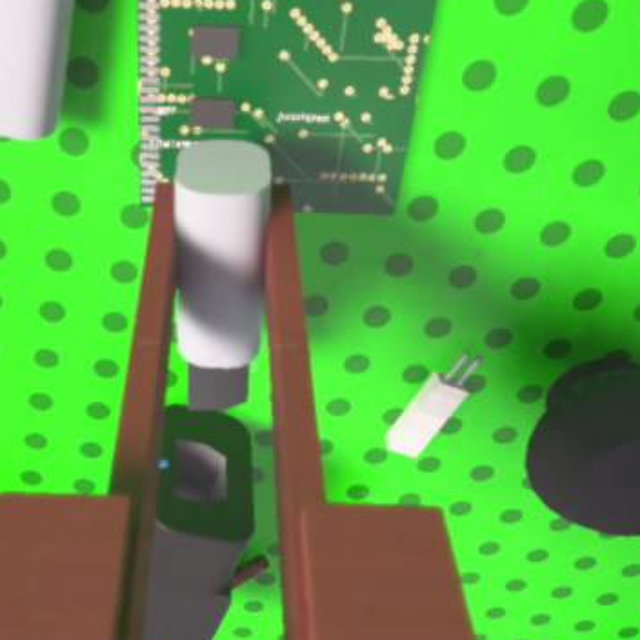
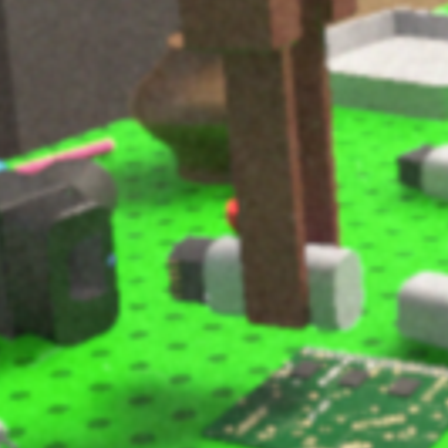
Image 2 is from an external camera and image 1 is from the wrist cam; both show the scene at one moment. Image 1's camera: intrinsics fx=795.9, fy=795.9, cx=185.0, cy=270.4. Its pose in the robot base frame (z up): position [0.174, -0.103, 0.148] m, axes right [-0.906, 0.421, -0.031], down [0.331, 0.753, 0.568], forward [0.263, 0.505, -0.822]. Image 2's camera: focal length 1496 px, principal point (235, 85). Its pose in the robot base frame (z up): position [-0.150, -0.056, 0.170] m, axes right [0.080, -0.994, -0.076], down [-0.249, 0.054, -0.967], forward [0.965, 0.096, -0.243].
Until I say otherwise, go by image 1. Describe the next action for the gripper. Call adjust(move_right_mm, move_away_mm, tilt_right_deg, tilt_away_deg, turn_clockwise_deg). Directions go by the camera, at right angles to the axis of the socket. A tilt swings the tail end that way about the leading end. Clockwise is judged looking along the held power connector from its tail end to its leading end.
adjust(3.8, 6.1, 15, 6, -1)
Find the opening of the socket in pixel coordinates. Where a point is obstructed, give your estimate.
(200, 471)
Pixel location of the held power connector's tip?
(218, 381)
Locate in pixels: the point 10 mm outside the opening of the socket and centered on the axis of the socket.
(212, 443)
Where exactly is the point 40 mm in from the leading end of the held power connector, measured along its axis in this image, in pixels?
(222, 214)
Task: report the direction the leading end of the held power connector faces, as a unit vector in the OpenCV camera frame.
[0.01, 0.81, 0.59]
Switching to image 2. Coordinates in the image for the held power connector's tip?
(179, 271)
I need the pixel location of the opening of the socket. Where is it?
(86, 269)
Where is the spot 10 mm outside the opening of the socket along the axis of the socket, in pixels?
(109, 277)
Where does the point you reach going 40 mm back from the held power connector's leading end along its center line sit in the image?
(314, 286)
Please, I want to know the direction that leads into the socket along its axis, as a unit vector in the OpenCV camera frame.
[-0.71, -0.12, 0.69]
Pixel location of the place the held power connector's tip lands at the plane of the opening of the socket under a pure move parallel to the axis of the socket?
(99, 247)
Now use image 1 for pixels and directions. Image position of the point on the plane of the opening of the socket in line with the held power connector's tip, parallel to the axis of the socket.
(177, 483)
